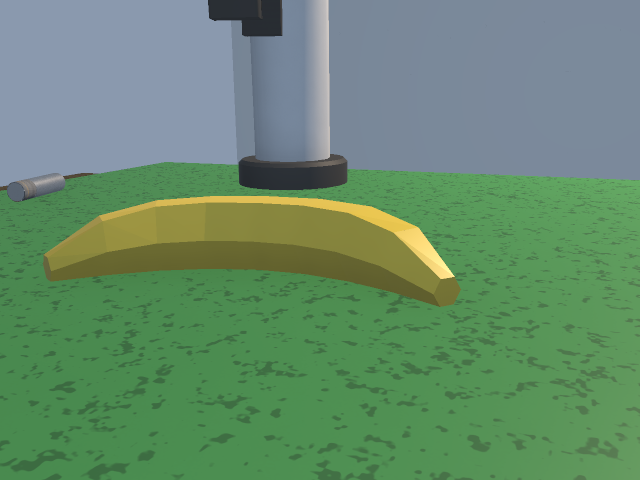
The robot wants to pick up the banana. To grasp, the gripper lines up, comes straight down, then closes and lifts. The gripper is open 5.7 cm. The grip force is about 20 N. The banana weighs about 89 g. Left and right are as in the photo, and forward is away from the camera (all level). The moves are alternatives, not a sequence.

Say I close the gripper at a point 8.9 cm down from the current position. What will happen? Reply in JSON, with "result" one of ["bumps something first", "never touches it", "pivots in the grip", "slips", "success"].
{"result": "success"}

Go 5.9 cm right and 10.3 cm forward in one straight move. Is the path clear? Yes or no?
Yes

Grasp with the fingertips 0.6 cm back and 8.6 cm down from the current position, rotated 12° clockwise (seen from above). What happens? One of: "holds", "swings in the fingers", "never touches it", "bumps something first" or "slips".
holds

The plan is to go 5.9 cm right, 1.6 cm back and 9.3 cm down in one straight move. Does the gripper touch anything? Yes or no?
Yes

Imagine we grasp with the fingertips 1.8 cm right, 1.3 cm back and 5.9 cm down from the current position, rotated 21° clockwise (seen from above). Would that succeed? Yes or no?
No

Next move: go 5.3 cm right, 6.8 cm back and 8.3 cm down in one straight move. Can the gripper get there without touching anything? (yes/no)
no

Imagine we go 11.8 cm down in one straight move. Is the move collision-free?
No.

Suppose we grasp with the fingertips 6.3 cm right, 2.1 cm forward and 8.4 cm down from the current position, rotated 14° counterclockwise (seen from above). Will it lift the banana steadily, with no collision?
No.

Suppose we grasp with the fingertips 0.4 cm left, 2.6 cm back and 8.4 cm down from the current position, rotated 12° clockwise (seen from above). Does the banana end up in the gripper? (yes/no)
no
